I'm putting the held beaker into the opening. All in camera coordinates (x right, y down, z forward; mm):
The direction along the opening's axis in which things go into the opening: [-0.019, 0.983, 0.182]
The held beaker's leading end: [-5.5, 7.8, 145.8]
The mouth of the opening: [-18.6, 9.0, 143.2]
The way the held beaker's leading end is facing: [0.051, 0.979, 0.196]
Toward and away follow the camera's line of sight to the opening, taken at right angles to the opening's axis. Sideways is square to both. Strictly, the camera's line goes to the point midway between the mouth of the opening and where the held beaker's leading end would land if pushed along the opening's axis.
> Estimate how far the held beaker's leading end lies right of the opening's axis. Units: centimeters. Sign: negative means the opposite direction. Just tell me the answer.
1.33
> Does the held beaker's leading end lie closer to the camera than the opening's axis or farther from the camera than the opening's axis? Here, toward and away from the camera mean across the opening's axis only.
farther
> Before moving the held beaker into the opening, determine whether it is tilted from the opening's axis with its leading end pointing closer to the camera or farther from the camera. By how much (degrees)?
1° farther
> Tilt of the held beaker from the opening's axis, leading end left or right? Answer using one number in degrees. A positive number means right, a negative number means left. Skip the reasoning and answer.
4
